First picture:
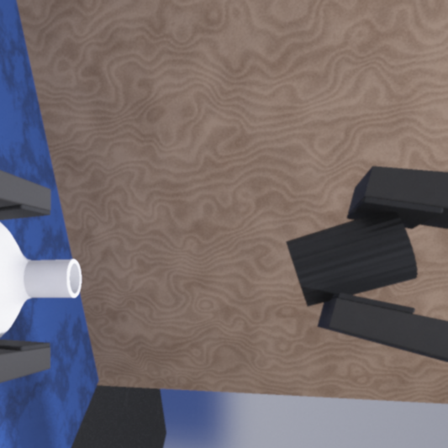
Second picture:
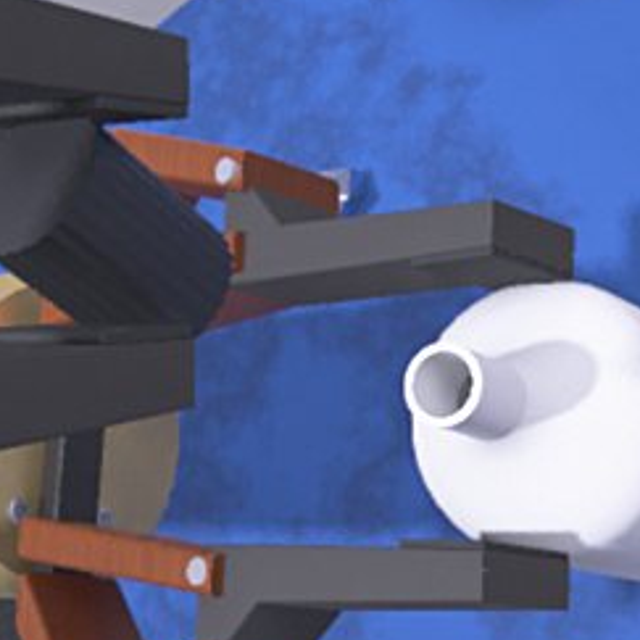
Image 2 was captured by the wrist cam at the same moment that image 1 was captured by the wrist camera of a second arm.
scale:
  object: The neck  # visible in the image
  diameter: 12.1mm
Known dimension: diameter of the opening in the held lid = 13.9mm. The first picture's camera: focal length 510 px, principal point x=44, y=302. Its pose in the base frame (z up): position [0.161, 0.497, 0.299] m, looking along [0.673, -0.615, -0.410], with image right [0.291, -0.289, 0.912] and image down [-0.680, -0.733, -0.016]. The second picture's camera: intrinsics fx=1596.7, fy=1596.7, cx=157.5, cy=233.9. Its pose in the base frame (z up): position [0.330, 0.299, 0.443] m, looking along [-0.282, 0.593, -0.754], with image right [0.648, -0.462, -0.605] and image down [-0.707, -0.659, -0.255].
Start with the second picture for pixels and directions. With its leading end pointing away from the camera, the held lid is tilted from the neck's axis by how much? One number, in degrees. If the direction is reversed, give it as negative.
-8

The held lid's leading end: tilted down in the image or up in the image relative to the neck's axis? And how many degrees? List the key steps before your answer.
Leading end at x=167, y=290
20 mm back along its center line: x=55, y=200
If it were straight, that would be at x=51, y=251
The difference has a component of 50.4 px up in the image
At about 9.59 px/mm, that's 50.4 / 9.59 = 5.3 mm
Its back end leans asin(5.3 / 20) = 15° that way, so its leading end points down in the image
Answer: Down, 15°

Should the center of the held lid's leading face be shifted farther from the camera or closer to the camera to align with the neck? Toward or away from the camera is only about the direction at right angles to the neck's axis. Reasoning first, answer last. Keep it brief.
The second picture: leading end at x=167, y=290, neck at x=442, y=384
The first picture: leading end at x=296, y=273, neck at x=74, y=278
Let g be the gap along the axis, d the offset away from the second picture's camera, and s the offset downward in the second picture
s ≈ 0.0 mm
In the second picture it looks 32.1 mm out along the axis: 0.49 g + 0.87 d = 32.1
In the first picture it looks 58.4 mm out along the axis: 0.94 g - 0.33 d - 0.12 s = 58.4
Solving: g = 62.7 mm, d = 1.6 mm
Answer: Closer
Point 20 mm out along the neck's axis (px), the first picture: x=137, y=277
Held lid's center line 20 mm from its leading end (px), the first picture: x=383, y=249
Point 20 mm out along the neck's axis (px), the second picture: x=371, y=360
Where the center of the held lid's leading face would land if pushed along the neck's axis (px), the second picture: x=433, y=381
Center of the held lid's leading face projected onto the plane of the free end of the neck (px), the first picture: x=73, y=276
